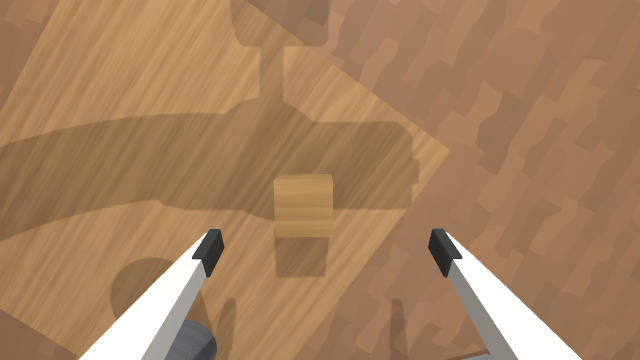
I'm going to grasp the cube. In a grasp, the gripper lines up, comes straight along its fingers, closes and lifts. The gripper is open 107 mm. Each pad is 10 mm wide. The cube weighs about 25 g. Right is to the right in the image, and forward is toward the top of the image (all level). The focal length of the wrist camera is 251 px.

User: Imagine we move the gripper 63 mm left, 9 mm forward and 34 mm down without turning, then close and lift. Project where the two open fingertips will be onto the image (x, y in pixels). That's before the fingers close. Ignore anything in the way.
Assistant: (146, 207) and (310, 206)

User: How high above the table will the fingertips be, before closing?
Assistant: 21 mm

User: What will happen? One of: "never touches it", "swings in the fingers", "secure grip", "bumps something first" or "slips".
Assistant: bumps something first

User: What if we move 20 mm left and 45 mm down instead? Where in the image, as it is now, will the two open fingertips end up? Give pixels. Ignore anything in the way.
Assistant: (219, 215) and (372, 215)

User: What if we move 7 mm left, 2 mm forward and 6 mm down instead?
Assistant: (214, 230) and (412, 230)

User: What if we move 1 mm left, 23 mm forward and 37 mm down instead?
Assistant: (242, 184) and (406, 183)

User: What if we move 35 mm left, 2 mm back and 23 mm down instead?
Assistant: (181, 227) and (356, 227)

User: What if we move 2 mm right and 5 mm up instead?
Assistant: (223, 241) and (438, 241)

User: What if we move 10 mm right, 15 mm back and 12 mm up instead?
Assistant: (236, 276) and (460, 276)

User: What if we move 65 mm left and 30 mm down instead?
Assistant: (141, 221) and (307, 221)
